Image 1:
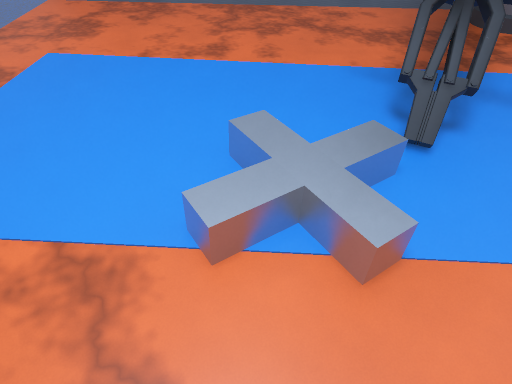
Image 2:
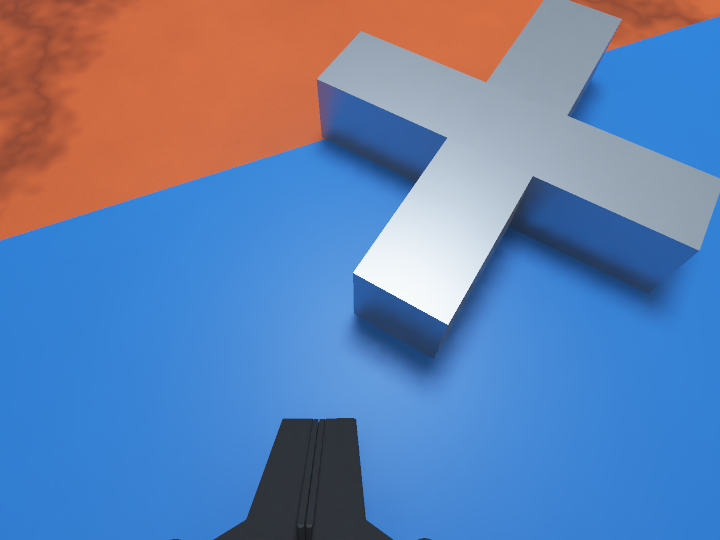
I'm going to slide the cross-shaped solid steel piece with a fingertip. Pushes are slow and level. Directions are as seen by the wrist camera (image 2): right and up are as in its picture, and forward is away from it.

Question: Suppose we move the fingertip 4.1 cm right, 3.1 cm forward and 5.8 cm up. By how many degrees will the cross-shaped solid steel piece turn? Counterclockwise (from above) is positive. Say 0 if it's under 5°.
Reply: 0

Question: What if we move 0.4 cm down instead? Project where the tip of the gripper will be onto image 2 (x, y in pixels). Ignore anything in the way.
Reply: (319, 454)

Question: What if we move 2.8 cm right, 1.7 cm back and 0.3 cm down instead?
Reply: (434, 475)

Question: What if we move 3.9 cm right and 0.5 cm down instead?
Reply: (467, 455)

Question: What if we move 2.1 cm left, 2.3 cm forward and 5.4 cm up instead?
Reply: (255, 236)

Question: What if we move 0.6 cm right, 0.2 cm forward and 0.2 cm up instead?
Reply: (343, 425)
